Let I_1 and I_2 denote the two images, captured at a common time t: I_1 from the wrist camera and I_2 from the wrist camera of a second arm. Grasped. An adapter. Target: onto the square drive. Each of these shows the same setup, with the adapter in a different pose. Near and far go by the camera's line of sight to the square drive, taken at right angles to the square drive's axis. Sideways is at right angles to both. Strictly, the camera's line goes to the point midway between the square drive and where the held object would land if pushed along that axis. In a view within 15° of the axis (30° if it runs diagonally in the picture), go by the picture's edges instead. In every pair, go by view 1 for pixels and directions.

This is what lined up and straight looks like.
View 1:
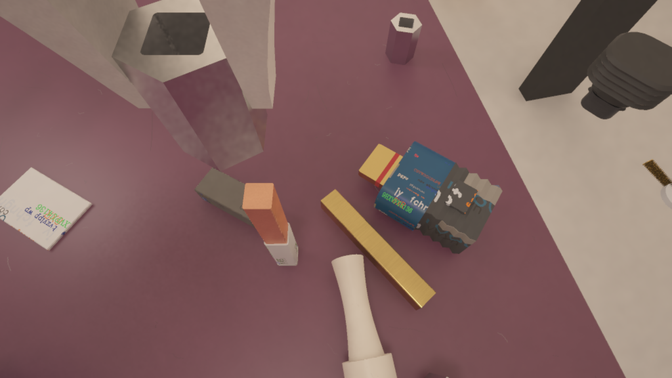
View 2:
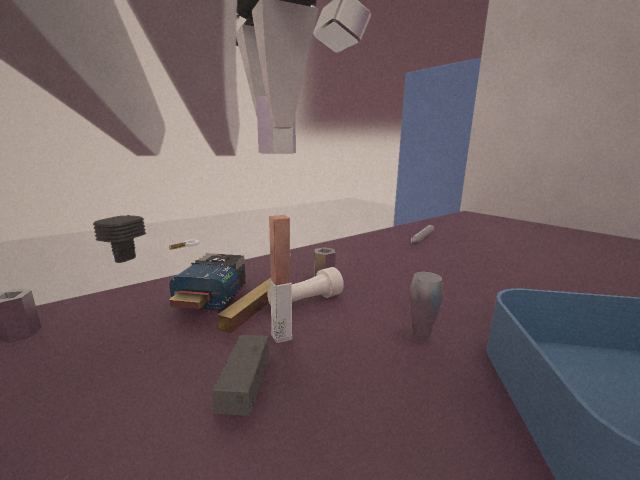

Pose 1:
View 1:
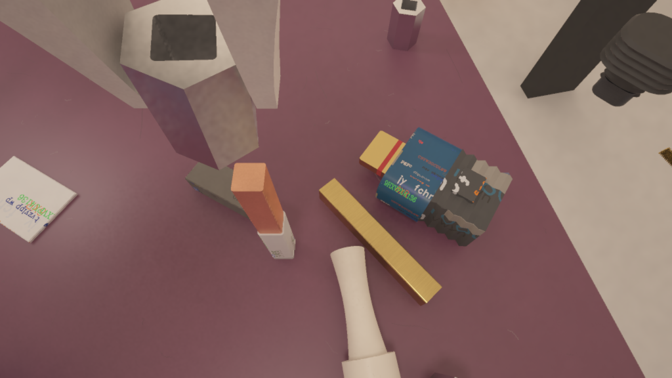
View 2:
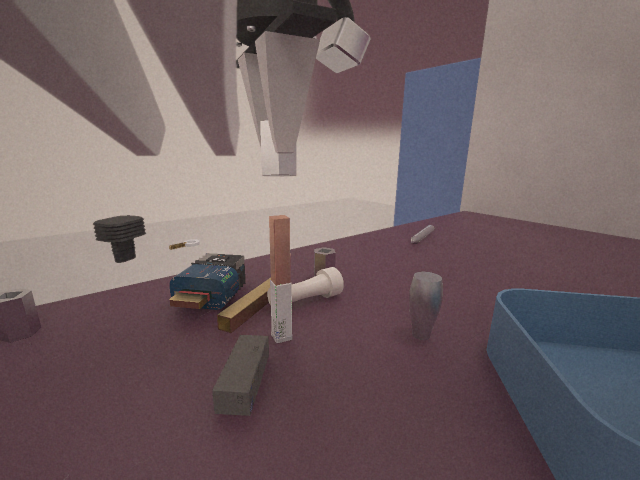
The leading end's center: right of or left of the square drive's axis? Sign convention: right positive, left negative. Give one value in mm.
-2

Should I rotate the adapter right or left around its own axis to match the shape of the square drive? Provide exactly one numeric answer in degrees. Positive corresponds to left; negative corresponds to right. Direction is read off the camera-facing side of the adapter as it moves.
+9
